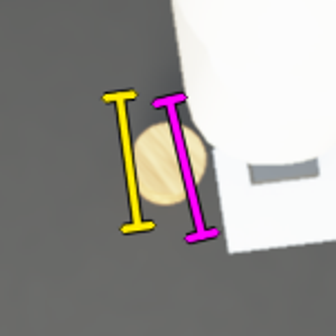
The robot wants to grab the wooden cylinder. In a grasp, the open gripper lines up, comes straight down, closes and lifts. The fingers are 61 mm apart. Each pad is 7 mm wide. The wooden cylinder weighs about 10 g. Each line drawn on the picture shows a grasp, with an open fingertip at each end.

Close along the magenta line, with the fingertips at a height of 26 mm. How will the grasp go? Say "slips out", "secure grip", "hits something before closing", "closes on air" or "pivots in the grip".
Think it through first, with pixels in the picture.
Open fingertips: (169, 100) and (202, 235)
Way in: clear.
Between the pads: nothing. They close 4 mm short of it.
Answer: closes on air
